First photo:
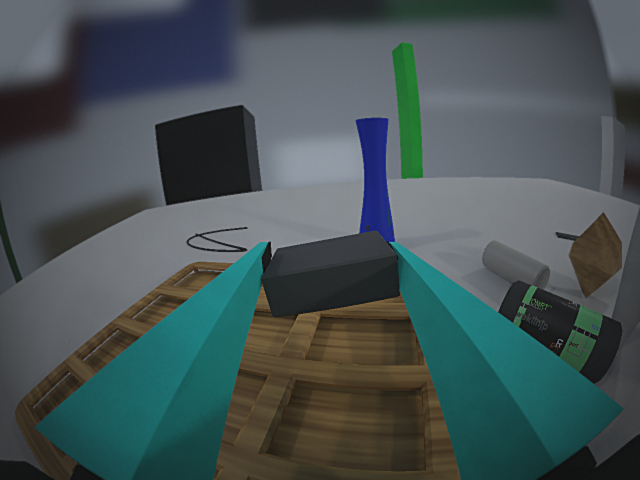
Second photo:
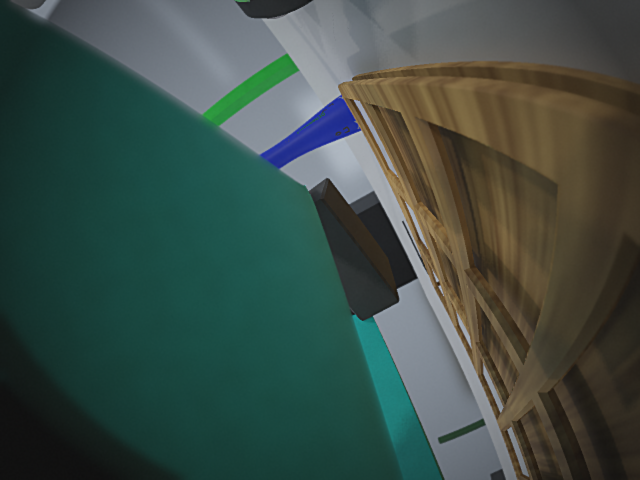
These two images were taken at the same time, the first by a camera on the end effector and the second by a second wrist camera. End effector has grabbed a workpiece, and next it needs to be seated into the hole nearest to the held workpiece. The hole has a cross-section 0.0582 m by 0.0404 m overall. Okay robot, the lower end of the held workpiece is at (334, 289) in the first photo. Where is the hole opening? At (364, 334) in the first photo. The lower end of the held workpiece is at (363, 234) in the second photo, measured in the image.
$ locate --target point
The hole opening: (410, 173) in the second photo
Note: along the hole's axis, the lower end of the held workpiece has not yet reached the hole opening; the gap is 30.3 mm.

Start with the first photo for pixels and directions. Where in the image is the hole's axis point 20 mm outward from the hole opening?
(364, 305)
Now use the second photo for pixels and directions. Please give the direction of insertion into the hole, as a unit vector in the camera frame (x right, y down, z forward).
[0.85, -0.46, -0.24]
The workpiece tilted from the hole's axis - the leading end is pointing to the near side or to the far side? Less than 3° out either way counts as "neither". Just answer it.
Near side
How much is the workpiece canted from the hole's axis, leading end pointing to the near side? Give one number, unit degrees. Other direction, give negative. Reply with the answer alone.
5
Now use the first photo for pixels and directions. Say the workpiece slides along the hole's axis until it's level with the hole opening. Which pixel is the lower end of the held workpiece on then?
(337, 336)
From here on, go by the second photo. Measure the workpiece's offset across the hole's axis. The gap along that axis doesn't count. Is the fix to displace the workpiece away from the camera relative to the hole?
No
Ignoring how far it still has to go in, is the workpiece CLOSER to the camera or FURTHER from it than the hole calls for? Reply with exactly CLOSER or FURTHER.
FURTHER
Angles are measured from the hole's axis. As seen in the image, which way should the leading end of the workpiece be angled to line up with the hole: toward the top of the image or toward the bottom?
bottom
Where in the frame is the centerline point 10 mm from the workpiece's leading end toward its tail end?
(344, 246)
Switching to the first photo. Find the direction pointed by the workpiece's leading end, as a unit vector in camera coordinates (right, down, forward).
[0.19, 0.94, 0.27]
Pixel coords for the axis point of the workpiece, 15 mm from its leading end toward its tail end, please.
(328, 261)
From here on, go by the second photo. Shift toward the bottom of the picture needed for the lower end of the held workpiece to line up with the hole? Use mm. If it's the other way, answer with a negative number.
-13.5
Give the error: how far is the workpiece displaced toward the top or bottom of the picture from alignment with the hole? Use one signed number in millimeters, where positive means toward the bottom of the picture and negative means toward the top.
+13.5 mm
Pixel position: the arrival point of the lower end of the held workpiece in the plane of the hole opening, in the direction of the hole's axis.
(423, 202)
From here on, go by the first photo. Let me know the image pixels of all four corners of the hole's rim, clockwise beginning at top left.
(320, 311), (413, 313), (420, 362), (302, 356)
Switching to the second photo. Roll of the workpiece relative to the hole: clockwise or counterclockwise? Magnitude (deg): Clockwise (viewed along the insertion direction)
12° counterclockwise
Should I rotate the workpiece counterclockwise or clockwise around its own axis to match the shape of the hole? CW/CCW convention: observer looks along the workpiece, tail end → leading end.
Clockwise
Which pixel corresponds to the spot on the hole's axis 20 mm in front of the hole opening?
(369, 195)
